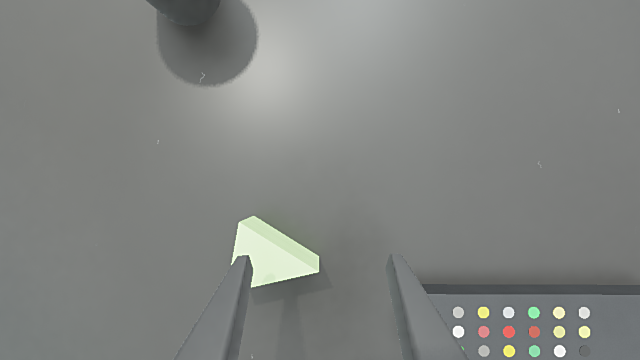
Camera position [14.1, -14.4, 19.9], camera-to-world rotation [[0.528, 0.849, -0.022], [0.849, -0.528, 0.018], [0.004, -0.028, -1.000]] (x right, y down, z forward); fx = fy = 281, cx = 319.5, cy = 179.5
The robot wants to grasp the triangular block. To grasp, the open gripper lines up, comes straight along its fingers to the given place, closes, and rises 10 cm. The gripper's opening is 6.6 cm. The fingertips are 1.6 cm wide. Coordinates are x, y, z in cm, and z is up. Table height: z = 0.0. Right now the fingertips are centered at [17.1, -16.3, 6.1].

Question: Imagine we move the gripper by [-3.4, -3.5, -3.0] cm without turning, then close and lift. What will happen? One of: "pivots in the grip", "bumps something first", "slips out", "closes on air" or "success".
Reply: bumps something first

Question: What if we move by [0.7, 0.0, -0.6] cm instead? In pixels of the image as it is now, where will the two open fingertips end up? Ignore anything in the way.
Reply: [261, 270] and [391, 269]

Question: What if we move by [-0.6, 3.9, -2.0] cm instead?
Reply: [313, 205] and [431, 204]

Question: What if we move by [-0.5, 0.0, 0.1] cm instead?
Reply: [245, 253] and [382, 251]

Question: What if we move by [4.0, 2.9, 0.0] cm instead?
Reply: [345, 301] and [481, 300]

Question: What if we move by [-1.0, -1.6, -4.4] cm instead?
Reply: [238, 244] and [341, 243]

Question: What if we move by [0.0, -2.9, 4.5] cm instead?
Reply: [142, 346] and [346, 344]

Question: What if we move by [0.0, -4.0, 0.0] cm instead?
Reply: [179, 306] and [316, 305]

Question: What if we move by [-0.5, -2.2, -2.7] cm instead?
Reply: [225, 262] and [339, 261]
